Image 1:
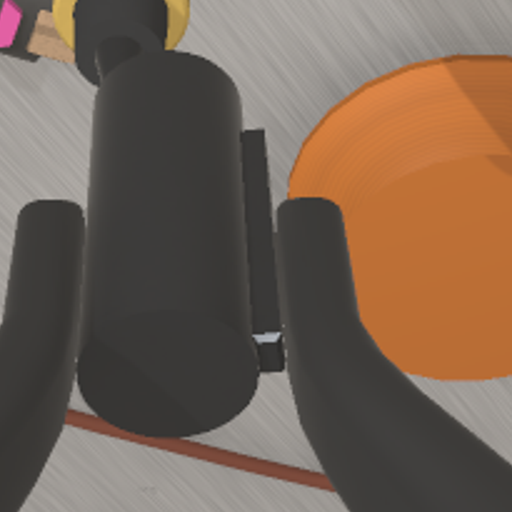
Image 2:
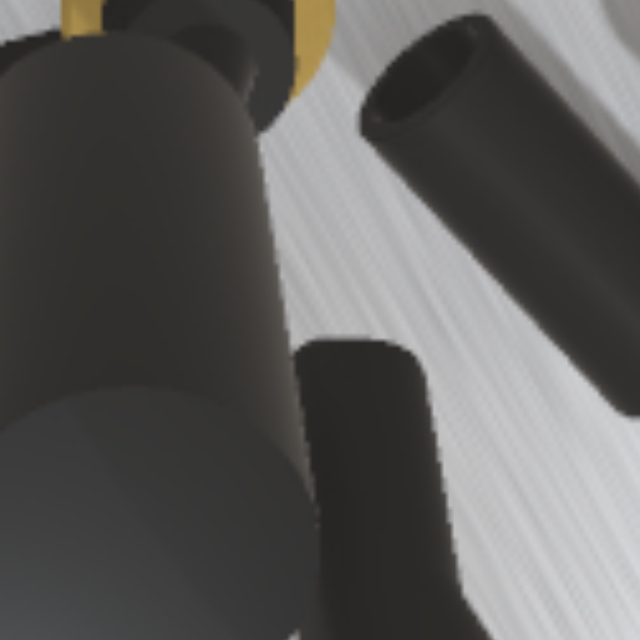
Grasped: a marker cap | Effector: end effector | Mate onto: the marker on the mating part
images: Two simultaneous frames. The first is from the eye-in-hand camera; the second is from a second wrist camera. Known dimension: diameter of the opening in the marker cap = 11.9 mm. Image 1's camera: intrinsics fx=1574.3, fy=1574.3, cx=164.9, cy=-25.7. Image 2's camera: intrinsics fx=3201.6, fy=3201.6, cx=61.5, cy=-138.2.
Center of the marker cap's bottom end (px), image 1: (167, 109)
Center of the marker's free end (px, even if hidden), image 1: (118, 84)
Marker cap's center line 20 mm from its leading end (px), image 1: (167, 236)
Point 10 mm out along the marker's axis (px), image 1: (115, 141)
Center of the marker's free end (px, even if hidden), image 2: (210, 109)
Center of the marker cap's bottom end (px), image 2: (110, 168)
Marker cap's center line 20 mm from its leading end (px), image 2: (119, 350)
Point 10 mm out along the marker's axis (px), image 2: (220, 189)
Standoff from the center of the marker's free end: 6.0 mm
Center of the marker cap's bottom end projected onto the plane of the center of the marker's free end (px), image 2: (107, 120)
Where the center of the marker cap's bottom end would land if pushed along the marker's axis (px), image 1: (167, 75)
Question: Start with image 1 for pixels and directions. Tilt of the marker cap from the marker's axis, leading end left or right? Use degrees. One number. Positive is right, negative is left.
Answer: 0
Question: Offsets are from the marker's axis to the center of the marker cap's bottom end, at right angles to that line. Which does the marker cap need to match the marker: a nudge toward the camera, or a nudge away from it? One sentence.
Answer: It needs a nudge away from the camera.
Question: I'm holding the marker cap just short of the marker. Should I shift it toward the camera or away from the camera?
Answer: I should shift it away from the camera.
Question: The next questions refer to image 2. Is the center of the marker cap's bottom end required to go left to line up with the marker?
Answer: No
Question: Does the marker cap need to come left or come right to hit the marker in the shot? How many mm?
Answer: Right, 5.6 mm
